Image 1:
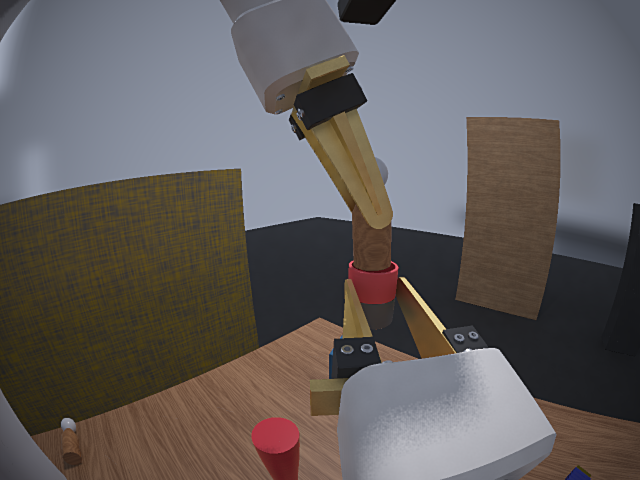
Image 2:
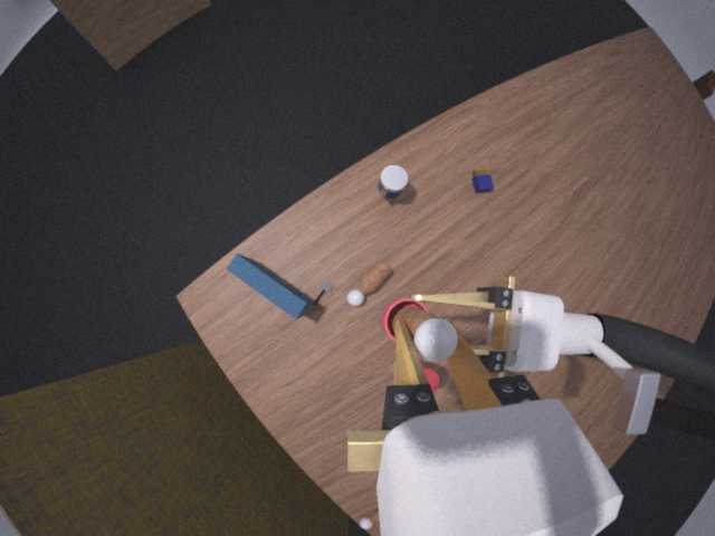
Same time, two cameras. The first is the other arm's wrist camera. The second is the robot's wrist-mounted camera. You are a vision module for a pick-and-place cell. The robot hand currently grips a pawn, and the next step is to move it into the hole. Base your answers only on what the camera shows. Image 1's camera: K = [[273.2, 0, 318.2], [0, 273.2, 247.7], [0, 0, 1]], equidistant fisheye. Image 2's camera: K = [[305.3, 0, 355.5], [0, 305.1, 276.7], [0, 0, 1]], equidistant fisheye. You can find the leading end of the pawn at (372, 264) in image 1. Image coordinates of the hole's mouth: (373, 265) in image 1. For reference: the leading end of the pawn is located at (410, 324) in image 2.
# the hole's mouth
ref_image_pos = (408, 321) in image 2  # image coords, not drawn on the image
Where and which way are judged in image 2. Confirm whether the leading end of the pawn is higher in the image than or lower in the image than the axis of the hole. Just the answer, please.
Lower

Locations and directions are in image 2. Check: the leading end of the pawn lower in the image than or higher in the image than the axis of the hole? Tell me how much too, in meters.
Lower, 0.002 m

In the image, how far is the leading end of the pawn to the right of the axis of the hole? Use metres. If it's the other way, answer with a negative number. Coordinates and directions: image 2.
0.001

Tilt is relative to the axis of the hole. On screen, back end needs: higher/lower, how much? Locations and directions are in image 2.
Higher, 4.0°

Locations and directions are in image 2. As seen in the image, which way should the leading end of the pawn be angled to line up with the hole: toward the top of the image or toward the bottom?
bottom

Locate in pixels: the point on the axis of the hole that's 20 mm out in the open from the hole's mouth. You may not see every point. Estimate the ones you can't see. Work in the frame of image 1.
(375, 235)

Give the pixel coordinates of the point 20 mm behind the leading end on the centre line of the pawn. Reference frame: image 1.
(371, 234)

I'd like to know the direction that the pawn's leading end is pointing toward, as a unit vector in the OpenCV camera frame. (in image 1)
[0.06, 0.96, 0.29]

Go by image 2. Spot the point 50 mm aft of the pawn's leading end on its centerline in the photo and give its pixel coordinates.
(431, 337)

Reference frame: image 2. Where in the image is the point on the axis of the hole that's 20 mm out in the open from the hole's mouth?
(414, 323)

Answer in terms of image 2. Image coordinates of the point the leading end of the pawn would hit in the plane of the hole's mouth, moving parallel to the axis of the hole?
(409, 324)

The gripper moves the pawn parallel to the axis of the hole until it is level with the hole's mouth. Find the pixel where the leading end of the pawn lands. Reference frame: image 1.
(372, 265)

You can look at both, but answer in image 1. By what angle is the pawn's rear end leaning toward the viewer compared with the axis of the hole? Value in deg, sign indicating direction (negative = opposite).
2.4

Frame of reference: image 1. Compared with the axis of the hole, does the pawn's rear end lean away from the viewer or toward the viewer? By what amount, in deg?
Toward, 2.4 degrees
